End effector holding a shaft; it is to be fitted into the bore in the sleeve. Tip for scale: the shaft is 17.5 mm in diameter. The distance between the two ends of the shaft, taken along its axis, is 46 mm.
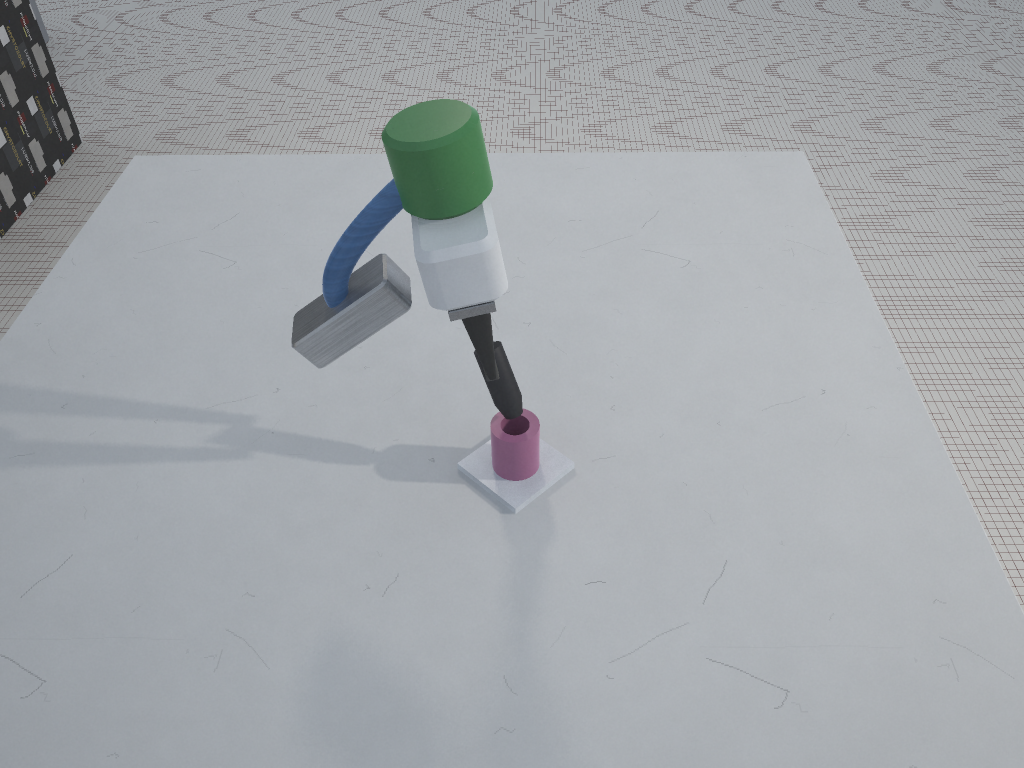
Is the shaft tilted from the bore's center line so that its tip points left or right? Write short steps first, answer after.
Tip at (514, 414)
20 mm back along its center line: (502, 385)
If it were straight, that would be at (513, 390)
The difference has a component of 10.9 px left
At about 1.68 px/mm, that's 10.9 / 1.68 = 6.5 mm
Its tail end leans asin(6.5 / 20) = 19° that way, so its tip points right
Answer: right
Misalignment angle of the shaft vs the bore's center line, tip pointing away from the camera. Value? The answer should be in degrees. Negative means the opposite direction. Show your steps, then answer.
If it were straight, the shaft would be seen about 46° from end-on
It's seen about 69° from end-on
Its tail end leans 69 - 46 = 23° away from the camera, so its tip points towards the camera
Answer: -23
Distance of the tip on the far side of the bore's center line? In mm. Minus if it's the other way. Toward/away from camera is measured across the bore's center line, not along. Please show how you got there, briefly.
Tip at (514, 414), bore at (515, 424)
Gap along the axis ≈ 7.1 mm
Pushed straight in, it lands at (514, 423)
Its miss has a component of 1.6 px away from the camera
Scale that way ≈ 1.16 px/mm
Offset = 1.6 / 1.16 = 1.4 mm
Answer: +1.4
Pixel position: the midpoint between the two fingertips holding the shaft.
(489, 360)
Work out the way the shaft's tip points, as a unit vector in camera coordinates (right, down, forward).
[0.34, 0.88, 0.33]
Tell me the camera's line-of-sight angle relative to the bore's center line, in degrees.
45
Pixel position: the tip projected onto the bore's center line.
(514, 416)
